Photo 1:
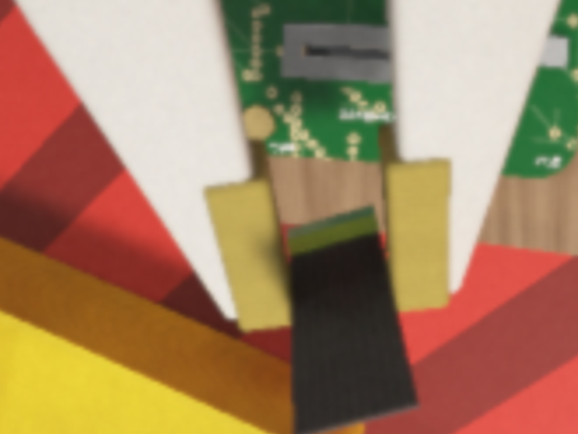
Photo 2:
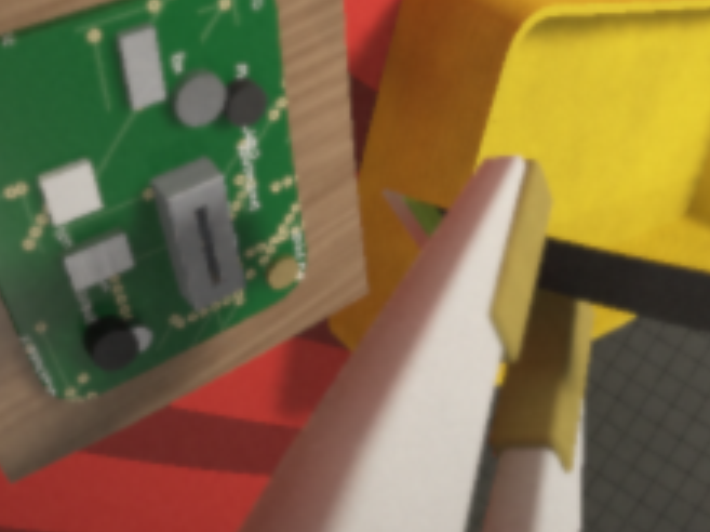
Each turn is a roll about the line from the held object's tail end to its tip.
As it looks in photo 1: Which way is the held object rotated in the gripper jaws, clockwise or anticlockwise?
Anticlockwise

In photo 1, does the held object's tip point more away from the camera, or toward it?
Away

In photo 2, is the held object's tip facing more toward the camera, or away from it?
Away

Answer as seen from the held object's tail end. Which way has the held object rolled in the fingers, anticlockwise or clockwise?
Anticlockwise

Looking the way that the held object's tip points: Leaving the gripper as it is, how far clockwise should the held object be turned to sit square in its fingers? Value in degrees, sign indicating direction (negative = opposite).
+10

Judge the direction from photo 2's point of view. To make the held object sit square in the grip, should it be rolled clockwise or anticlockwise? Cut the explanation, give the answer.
Clockwise
